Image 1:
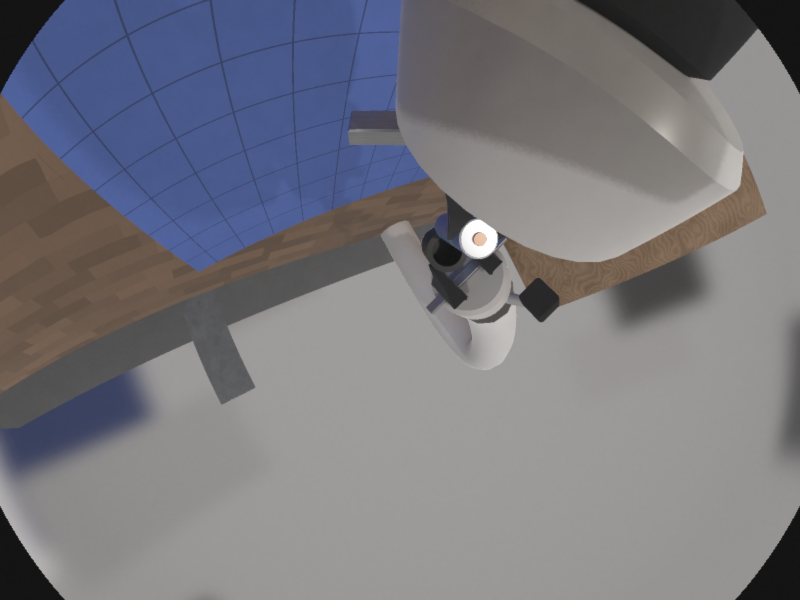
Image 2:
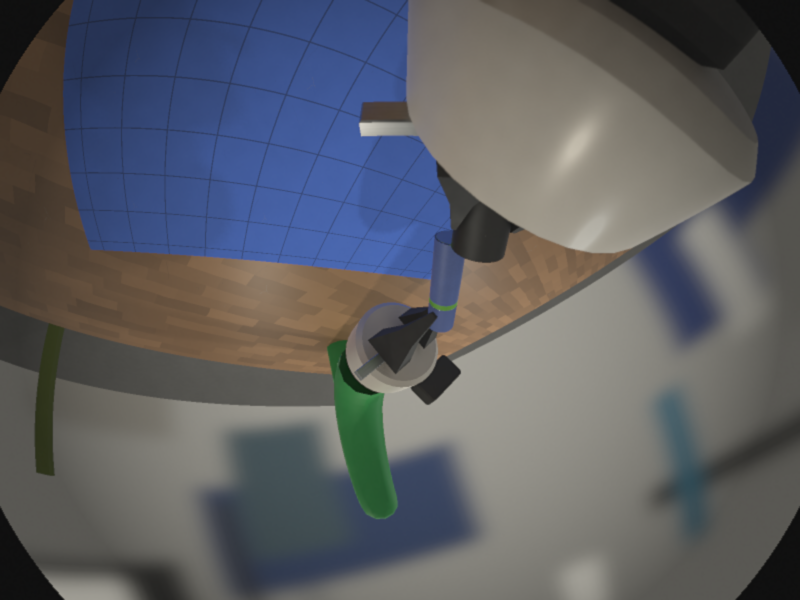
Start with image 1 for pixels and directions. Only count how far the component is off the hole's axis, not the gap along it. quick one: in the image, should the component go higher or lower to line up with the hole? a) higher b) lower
b
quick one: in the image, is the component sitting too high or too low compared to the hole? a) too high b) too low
a
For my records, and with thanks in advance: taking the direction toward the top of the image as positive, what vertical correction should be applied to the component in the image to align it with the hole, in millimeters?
-17.1 mm
